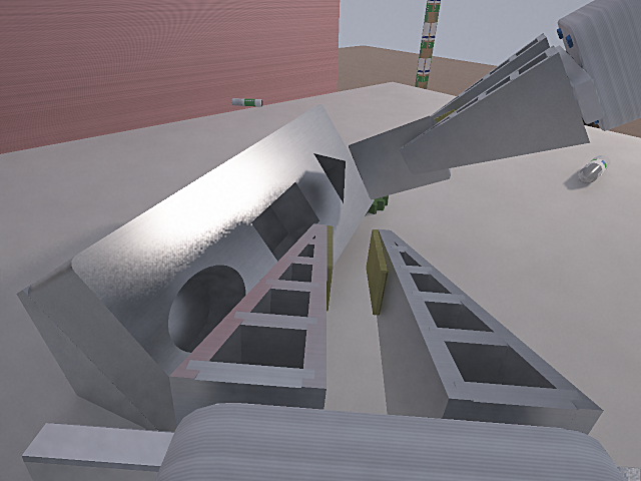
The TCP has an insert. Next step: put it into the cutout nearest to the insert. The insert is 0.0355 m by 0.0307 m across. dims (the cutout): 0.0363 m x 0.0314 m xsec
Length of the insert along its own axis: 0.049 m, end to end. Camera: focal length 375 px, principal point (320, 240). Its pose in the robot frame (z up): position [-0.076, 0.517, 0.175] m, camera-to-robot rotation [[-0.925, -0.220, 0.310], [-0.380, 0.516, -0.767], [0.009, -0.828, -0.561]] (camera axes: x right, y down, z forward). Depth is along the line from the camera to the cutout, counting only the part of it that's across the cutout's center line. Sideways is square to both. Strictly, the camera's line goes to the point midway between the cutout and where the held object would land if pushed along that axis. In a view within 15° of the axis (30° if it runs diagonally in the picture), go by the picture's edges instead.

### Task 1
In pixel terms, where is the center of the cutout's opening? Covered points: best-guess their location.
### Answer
(334, 172)
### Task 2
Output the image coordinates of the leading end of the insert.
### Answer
(363, 167)
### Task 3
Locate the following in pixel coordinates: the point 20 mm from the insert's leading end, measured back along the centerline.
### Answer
(394, 157)
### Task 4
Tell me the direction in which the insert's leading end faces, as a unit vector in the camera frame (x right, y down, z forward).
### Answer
[-0.83, 0.18, 0.53]
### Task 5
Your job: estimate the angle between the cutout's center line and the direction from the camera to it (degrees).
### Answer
61°
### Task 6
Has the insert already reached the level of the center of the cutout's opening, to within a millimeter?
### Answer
No
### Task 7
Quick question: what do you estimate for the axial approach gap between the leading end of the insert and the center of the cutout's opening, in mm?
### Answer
19 mm
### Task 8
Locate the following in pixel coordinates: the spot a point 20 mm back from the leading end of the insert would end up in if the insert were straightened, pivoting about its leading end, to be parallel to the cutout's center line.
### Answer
(392, 153)
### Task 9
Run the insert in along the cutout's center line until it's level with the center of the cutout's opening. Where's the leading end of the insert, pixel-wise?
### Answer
(338, 179)
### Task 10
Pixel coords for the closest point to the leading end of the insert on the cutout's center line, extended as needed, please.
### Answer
(359, 160)
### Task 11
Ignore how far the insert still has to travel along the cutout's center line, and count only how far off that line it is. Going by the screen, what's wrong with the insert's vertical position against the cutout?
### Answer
It's low
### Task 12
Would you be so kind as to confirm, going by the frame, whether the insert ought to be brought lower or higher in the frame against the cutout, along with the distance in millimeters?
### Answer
Higher, 5 mm
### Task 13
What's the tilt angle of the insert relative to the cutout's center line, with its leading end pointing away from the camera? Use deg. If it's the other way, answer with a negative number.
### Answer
-1
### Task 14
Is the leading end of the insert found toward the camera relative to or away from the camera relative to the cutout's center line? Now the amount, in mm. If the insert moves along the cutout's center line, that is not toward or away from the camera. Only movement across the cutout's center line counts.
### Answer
Away, 1 mm
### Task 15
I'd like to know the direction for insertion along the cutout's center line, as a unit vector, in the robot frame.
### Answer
[0.83, 0.00, -0.56]
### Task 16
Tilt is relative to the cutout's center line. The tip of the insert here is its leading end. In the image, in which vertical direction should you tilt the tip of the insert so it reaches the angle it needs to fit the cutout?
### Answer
Down
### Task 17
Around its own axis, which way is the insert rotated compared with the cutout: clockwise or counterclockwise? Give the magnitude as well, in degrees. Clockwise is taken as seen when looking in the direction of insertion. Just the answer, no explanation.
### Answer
0°
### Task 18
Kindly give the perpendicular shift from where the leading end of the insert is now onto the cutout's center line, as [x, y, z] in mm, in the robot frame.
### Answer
[2.8, 0.3, 4.1]
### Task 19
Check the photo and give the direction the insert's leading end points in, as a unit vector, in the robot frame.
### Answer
[0.89, 0.00, -0.46]
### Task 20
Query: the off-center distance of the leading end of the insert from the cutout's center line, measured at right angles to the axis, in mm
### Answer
5 mm
